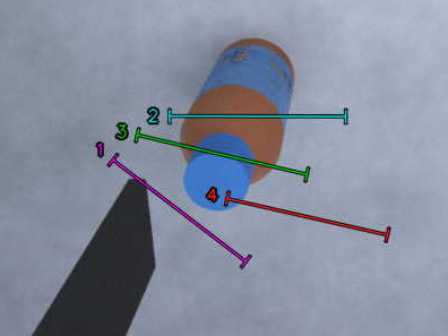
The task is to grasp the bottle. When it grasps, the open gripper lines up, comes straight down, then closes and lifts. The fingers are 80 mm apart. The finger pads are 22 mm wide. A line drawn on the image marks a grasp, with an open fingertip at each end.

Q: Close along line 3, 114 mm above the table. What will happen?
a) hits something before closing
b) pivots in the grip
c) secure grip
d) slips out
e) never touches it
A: c
